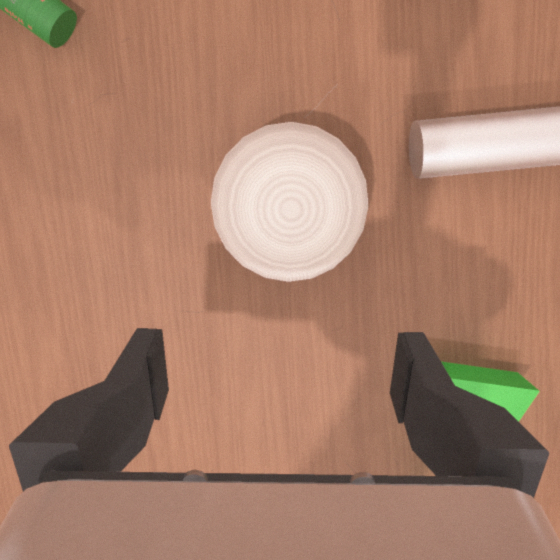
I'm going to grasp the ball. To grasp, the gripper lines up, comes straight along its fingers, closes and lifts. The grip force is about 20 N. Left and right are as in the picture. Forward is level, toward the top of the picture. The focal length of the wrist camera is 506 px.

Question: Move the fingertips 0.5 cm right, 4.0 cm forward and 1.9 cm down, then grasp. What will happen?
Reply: It slips out of the fingers as they lift.

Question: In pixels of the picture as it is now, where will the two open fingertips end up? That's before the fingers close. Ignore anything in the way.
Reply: [188, 223] and [401, 226]

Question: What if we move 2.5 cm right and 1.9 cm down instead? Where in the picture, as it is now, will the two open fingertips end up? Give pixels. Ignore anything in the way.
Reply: [251, 340] and [454, 343]

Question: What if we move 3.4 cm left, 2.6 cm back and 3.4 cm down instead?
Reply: [101, 392] and [282, 394]
